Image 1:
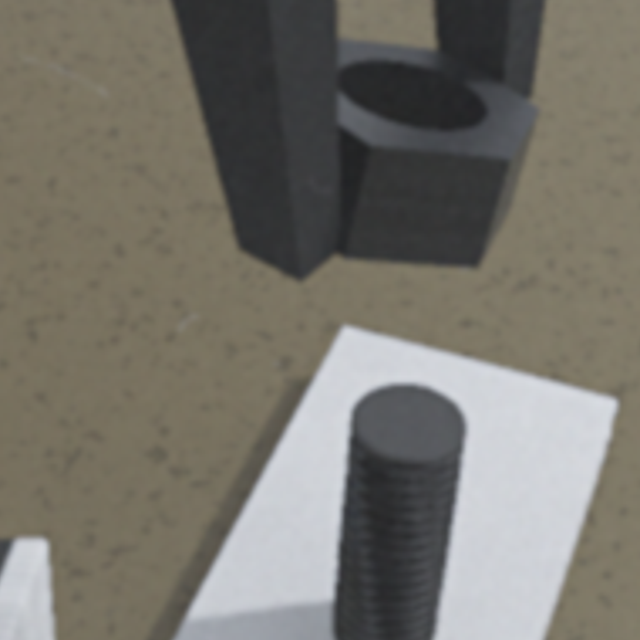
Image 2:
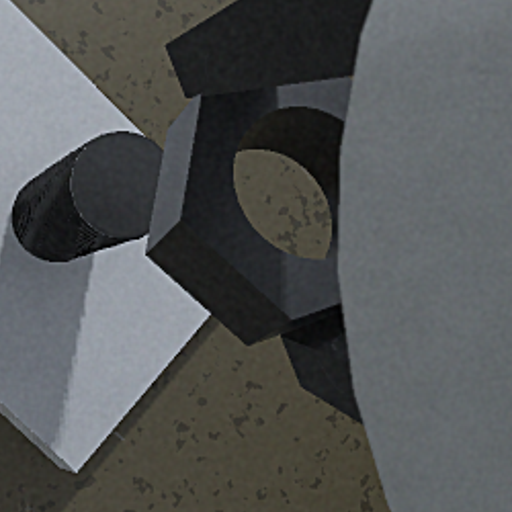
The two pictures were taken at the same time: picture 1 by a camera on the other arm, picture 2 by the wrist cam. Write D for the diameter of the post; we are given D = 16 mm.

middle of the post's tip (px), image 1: (409, 419)
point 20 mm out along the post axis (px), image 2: (170, 162)
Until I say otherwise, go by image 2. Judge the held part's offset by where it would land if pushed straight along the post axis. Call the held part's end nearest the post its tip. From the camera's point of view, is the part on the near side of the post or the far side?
The far side.
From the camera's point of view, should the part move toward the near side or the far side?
Toward the near side.
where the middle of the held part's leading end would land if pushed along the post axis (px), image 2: (158, 249)
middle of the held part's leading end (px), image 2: (264, 218)
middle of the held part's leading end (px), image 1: (383, 203)
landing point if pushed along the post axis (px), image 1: (360, 460)
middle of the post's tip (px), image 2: (125, 183)
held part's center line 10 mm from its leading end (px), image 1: (404, 123)
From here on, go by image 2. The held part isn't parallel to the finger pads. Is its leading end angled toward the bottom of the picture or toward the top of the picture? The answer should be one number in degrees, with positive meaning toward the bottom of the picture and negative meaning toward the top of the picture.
18
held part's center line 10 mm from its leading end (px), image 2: (296, 191)
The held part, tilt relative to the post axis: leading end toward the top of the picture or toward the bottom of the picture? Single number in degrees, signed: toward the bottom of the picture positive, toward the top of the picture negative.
10
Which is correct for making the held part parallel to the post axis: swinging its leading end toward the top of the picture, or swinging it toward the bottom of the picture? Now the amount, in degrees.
up, 10 degrees
